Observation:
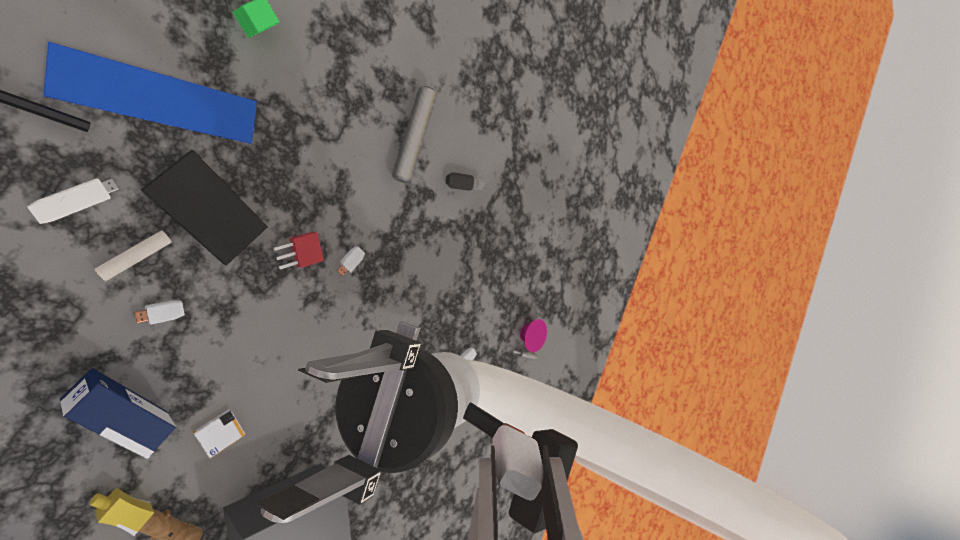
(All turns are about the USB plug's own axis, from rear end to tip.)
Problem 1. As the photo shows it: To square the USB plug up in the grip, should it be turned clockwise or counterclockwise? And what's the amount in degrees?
counterclockwise, 28°
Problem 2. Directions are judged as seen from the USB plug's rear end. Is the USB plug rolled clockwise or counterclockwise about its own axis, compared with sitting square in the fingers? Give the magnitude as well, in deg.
clockwise, 28°
